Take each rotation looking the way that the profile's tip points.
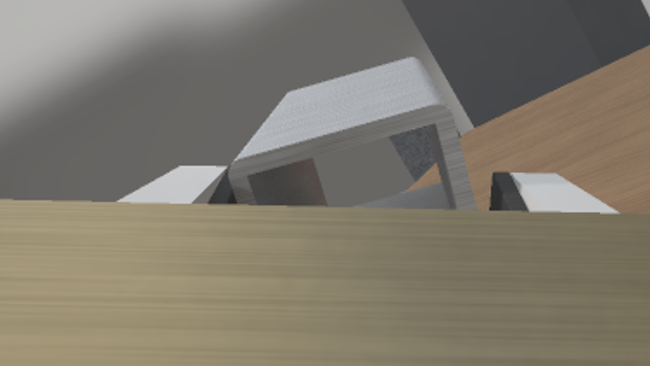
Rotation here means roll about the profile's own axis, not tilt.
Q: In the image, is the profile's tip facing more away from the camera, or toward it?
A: Away
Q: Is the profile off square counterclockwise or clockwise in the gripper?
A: Counterclockwise
